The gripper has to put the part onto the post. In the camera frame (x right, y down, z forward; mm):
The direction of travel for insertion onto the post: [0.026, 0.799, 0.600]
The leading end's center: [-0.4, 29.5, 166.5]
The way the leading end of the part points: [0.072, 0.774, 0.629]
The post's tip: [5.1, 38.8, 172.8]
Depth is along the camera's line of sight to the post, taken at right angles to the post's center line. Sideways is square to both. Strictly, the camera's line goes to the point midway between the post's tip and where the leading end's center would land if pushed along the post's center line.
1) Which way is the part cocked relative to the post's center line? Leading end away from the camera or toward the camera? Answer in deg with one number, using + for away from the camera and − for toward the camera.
2
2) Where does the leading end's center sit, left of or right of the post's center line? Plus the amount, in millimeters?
Left, 5.2 mm
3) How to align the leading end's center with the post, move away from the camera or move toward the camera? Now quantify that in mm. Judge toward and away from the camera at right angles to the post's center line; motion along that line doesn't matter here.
Toward, 0.6 mm
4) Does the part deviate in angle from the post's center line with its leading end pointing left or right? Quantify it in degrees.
Right, 3°
